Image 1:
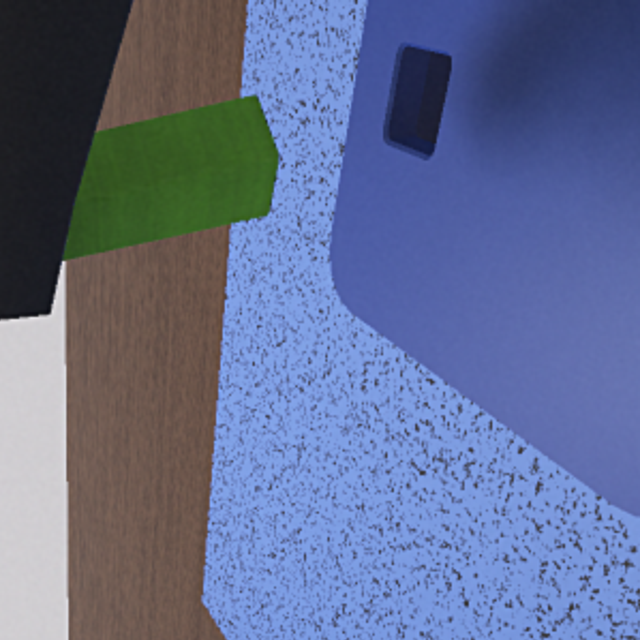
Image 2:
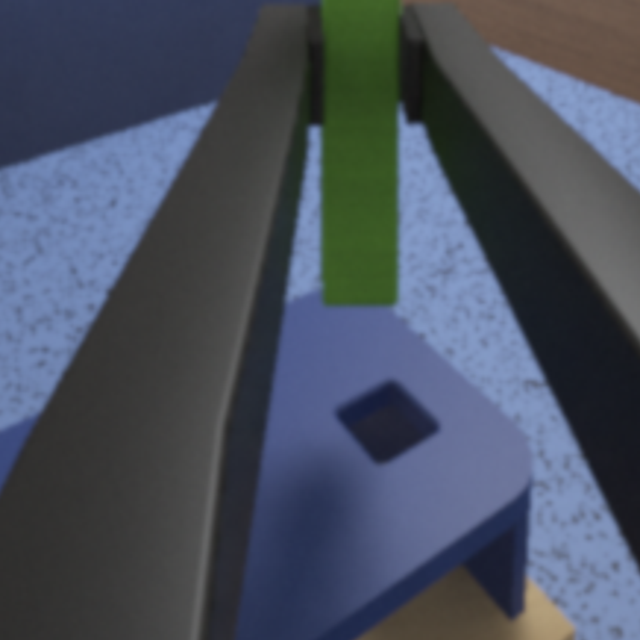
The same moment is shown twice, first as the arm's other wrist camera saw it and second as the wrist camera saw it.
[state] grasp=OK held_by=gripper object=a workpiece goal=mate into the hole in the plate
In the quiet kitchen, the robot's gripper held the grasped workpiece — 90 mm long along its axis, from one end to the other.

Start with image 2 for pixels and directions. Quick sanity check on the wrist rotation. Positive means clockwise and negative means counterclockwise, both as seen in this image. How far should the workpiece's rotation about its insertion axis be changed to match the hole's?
-32°
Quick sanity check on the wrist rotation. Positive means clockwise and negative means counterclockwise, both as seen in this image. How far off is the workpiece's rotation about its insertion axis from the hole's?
32°
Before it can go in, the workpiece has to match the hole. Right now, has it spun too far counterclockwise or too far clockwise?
clockwise
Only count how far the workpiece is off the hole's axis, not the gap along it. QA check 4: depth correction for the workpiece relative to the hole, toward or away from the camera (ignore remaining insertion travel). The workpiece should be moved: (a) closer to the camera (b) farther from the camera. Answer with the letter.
a
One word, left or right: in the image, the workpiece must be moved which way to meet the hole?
right
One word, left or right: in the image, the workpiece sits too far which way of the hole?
left
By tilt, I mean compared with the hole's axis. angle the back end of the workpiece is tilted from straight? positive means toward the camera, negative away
-11°
